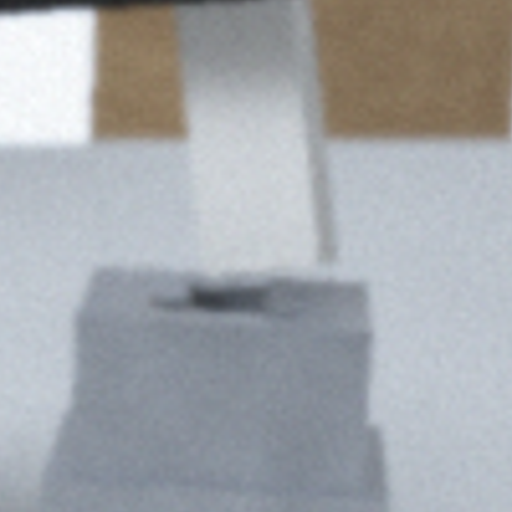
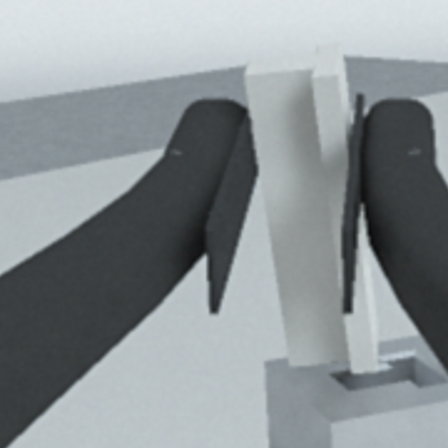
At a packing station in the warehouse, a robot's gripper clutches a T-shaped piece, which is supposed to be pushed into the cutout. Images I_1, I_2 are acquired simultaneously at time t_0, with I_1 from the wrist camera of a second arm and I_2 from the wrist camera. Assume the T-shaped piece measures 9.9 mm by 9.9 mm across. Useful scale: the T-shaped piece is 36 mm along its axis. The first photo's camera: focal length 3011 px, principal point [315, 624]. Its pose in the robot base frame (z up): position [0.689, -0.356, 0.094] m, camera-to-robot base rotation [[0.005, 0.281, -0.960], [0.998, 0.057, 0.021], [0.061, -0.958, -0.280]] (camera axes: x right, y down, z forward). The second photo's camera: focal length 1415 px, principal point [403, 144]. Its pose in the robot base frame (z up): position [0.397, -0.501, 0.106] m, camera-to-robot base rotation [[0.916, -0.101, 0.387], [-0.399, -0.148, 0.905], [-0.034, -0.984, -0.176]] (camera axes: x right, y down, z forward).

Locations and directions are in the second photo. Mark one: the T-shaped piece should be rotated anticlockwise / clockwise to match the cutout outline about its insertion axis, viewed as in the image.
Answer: anticlockwise

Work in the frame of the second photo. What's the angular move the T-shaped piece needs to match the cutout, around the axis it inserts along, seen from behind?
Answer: 24 degrees counterclockwise

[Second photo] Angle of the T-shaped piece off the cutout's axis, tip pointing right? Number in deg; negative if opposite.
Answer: +5

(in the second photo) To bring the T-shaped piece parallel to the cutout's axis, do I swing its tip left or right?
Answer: Left

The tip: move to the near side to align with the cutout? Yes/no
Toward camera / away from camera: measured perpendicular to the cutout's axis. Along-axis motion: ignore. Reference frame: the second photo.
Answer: Yes

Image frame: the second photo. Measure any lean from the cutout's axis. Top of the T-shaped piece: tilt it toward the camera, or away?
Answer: Away

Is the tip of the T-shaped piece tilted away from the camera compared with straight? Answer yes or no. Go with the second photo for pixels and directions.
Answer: yes
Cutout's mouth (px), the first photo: [227, 298]
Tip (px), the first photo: [288, 269]
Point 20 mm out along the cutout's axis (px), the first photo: [241, 39]
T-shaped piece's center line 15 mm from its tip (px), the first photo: [267, 79]
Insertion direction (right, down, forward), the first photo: [-0.06, 0.96, 0.28]
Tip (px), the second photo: [334, 353]
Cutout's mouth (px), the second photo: [388, 373]
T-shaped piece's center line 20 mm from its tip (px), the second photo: [311, 195]
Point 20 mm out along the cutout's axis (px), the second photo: [382, 200]
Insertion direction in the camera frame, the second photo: [0.03, 0.98, 0.18]
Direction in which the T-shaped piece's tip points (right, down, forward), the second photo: [0.10, 0.92, 0.38]
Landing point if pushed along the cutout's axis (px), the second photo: [334, 368]
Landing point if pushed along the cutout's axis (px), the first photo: [287, 291]

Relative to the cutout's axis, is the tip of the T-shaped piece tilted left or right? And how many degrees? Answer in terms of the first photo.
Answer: 10 degrees right

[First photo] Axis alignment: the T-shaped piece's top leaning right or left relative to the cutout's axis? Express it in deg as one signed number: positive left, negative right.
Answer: +10
